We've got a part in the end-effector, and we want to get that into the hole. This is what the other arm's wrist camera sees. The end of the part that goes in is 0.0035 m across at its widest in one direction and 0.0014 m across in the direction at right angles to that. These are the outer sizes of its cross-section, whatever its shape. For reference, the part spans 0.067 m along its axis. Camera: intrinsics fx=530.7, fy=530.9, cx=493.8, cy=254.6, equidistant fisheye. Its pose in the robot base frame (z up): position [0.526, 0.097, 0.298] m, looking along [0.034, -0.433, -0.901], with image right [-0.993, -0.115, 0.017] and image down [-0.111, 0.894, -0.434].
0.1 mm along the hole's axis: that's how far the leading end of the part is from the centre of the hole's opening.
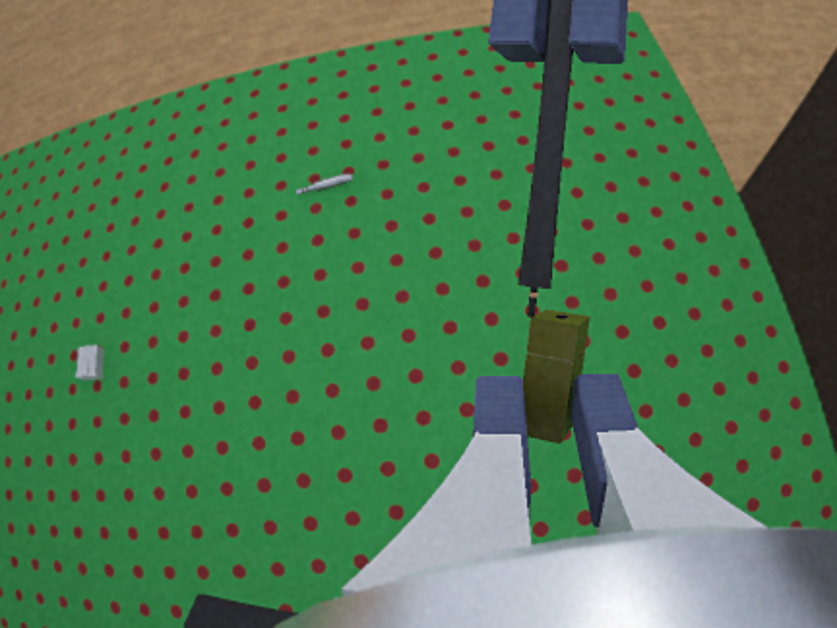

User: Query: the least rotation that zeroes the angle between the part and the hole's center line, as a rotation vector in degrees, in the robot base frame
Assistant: [0, 0, 0]
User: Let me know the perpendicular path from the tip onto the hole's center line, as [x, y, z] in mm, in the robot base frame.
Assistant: [-6.2, -1.6, -2.7]
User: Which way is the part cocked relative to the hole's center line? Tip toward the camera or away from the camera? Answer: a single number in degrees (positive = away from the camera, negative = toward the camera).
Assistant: 0.0
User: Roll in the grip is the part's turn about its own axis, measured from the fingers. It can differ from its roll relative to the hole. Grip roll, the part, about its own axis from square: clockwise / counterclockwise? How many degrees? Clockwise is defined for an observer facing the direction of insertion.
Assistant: Can't tell exactly from this view: probably between 5.0° clockwise and 44.0° counterclockwise. I'd look again from closer, or from another side.
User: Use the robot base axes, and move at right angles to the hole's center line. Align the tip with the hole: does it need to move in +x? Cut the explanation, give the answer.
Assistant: no
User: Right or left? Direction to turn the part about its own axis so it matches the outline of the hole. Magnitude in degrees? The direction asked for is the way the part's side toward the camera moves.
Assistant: Unclear from this view: somewhere between 52.0° left and 4.0° left. I'd look again from closer, or from another side.
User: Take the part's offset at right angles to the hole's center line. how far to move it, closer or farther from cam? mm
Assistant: farther, 4 mm
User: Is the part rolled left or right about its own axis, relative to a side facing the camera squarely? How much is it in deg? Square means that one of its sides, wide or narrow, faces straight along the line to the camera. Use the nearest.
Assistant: Hard to tell from this view: somewhere between 38.0° left and 10.0° right. A closer look or another angle would help.
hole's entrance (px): [561, 316]
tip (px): [530, 315]
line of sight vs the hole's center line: 80.0°
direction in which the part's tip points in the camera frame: [-0.11, 0.99, 0.07]
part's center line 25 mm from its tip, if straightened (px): [546, 182]
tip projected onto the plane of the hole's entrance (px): [530, 316]
